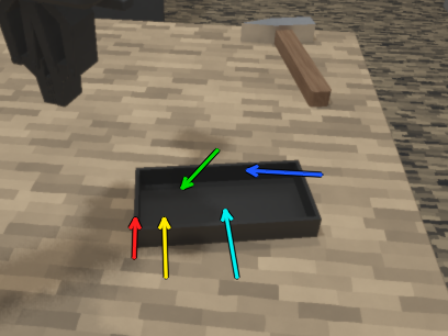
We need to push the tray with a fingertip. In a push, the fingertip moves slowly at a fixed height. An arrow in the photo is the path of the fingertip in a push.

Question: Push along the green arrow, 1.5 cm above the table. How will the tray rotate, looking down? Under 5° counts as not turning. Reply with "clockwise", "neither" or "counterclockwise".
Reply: counterclockwise
